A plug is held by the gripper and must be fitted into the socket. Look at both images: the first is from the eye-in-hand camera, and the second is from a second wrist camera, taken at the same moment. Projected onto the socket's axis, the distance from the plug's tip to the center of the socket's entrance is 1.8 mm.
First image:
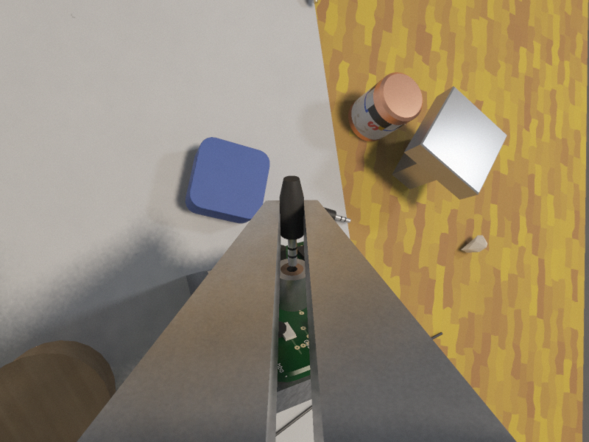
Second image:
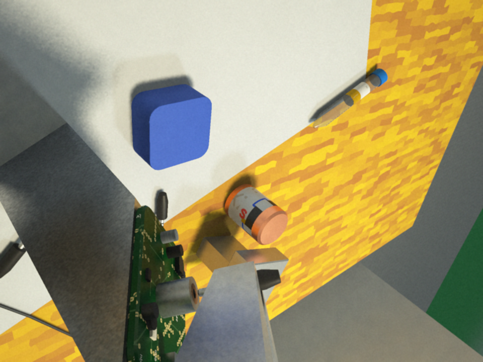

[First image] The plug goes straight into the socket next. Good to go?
Yes. It's lined up and straight, so push it straight in.
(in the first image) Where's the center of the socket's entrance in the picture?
(292, 269)
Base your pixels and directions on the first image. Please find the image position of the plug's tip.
(292, 265)
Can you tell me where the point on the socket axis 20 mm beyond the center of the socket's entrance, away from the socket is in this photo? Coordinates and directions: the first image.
(291, 224)
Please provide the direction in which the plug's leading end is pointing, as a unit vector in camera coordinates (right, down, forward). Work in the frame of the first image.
[0.01, 0.88, 0.47]
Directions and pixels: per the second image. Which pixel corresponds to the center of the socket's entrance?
(194, 293)
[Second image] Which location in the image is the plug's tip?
(198, 293)
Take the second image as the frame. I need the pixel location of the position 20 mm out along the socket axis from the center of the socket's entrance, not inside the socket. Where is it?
(238, 284)
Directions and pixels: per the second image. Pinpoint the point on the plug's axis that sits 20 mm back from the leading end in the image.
(242, 283)
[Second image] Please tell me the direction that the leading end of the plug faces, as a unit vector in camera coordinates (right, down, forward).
[-0.97, 0.23, 0.10]
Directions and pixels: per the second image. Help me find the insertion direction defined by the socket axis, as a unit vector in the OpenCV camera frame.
[-0.97, 0.23, 0.10]
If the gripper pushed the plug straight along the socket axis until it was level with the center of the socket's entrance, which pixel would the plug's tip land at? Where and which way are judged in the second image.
(194, 293)
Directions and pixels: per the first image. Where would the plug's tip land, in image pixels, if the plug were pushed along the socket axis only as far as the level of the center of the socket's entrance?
(292, 268)
